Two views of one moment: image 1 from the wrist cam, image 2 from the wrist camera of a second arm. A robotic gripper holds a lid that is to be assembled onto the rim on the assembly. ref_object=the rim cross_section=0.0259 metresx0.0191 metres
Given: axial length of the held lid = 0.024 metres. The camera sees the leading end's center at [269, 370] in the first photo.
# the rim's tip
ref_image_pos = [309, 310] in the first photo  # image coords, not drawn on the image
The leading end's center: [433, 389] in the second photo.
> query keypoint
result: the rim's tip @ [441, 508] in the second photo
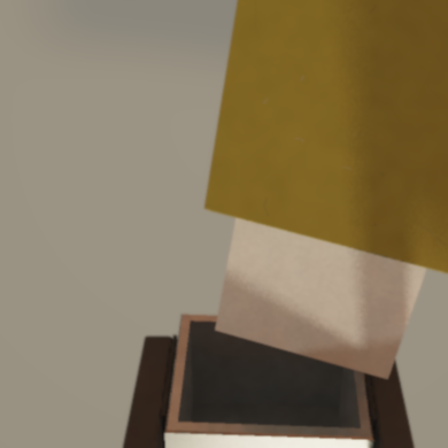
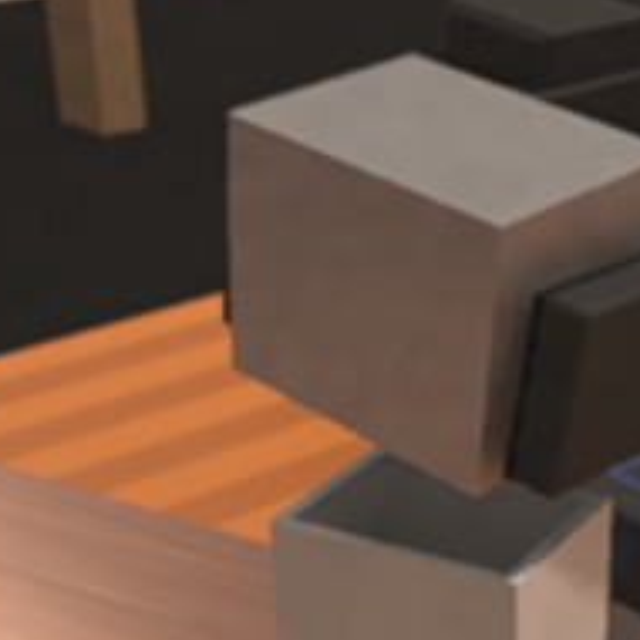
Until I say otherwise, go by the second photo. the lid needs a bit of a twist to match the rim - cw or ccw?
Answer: ccw
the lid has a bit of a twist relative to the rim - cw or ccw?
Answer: cw
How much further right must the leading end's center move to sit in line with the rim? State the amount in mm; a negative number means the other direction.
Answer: 1
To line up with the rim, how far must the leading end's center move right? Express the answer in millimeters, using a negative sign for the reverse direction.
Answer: 1
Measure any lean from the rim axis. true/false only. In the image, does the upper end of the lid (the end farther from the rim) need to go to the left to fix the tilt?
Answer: true
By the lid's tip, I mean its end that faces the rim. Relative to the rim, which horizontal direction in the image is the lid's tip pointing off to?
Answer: Left
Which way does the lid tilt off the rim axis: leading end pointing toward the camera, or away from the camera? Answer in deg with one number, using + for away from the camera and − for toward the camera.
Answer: 7
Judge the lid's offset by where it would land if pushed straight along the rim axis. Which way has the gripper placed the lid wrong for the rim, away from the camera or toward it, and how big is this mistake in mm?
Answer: Away from the camera, 7 mm.
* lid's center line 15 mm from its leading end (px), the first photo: [266, 432]
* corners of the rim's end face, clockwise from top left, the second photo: [268, 519], [377, 444], [611, 497], [517, 584]
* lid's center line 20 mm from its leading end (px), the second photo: [448, 182]
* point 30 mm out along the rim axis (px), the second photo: [437, 183]
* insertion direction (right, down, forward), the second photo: [0.02, 0.84, 0.54]
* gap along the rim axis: 9 mm
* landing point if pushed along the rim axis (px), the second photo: [435, 478]
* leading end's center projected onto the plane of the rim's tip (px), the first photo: [279, 327]
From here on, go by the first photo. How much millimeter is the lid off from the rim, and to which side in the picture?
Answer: 4 mm to the left
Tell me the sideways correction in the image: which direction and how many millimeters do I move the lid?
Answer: Right, 4 mm
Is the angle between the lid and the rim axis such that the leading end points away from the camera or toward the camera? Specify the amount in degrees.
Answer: toward, 4 deg
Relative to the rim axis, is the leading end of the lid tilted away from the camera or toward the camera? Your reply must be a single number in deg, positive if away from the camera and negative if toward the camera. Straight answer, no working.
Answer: -4
